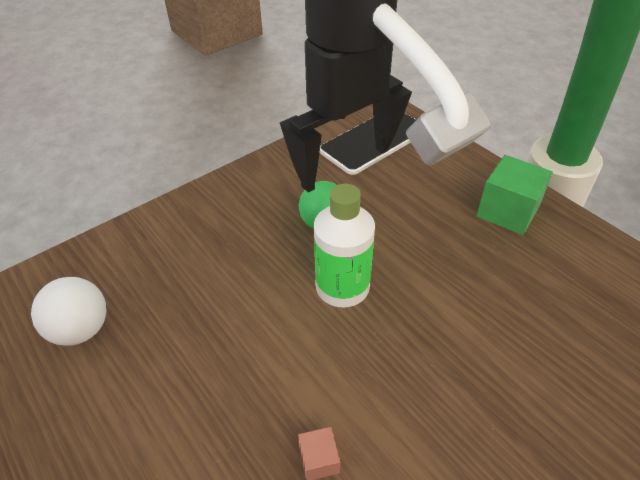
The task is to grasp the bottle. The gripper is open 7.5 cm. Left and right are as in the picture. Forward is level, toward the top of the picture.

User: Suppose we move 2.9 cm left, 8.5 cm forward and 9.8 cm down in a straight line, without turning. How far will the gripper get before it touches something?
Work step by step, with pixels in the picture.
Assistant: Path of the gripper's tip: (346, 168) to (315, 188)
Height above the table: 16.4 cm to 6.6 cm
Nothing is in the way.
Answer: All the way
